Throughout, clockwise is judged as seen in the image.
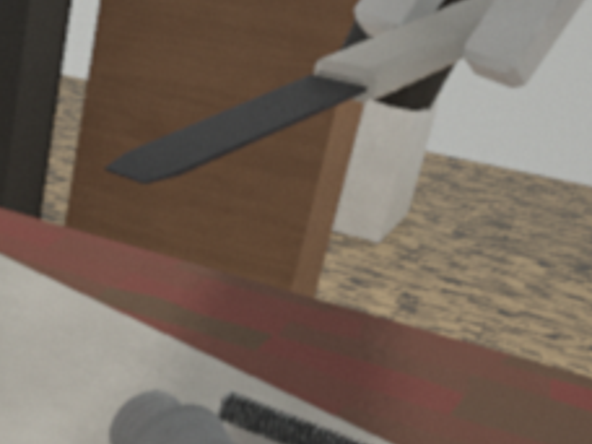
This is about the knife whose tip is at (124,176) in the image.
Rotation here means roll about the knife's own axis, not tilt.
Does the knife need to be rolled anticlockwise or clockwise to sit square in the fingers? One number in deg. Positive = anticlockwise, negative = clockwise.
-9.2
